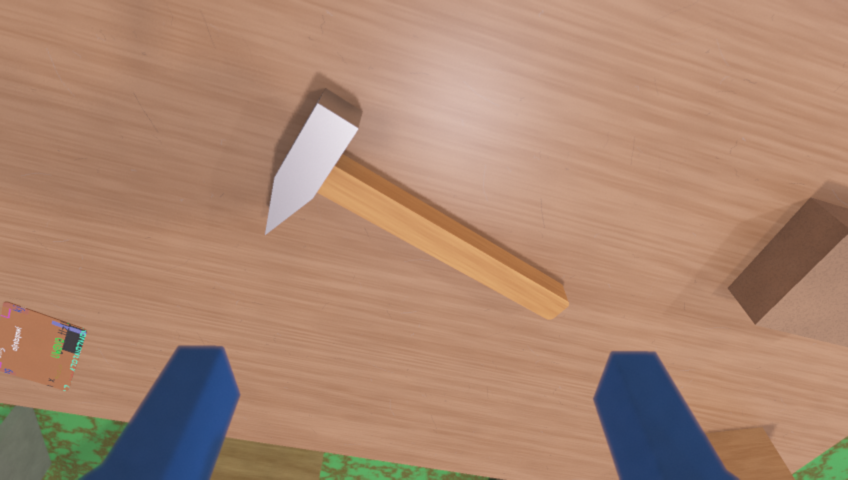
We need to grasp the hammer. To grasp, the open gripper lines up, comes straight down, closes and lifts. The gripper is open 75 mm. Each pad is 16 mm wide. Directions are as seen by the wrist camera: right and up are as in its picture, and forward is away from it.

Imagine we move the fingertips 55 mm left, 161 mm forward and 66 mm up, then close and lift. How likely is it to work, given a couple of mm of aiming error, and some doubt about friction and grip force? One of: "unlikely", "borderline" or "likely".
likely

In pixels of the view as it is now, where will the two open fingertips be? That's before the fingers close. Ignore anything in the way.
(249, 167) and (388, 169)

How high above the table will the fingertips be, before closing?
8 mm
